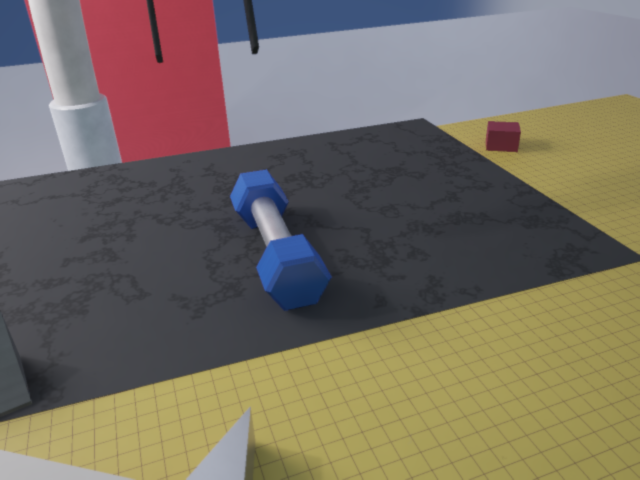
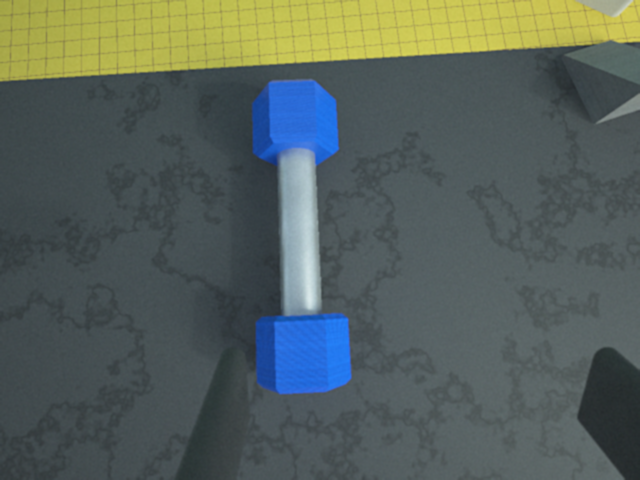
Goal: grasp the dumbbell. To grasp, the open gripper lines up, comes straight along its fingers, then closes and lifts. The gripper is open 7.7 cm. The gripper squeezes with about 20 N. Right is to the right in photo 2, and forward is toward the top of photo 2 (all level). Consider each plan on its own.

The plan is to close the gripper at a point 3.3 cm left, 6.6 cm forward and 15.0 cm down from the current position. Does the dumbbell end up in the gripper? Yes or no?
Yes

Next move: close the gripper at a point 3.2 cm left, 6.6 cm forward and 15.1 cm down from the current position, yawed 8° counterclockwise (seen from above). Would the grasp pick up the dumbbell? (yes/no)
yes

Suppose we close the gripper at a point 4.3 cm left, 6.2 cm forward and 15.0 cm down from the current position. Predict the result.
It's held firmly, and lifts cleanly.

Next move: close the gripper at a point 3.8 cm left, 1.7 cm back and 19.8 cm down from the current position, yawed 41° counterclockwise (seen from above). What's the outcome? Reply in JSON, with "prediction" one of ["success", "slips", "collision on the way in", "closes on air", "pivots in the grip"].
{"prediction": "collision on the way in"}

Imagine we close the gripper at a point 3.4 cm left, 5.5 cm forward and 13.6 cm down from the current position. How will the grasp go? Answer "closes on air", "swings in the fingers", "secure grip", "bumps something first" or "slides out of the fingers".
slides out of the fingers

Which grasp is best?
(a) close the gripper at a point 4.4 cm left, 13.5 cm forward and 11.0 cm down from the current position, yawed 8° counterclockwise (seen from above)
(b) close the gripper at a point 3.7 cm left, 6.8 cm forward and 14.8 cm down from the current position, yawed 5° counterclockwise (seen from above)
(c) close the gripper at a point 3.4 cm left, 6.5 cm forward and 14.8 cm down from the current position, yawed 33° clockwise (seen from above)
(b)

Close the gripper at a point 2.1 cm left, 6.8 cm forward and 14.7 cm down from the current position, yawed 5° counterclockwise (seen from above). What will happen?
It's held firmly, and lifts cleanly.

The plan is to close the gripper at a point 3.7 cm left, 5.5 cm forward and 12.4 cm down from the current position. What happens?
The fingers miss it, and close on air.

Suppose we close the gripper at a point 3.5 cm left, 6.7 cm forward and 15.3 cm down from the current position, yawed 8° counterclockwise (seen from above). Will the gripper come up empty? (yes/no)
no

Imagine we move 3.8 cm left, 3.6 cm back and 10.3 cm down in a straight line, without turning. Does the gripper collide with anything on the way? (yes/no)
no

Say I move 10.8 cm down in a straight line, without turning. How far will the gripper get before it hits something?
All the way
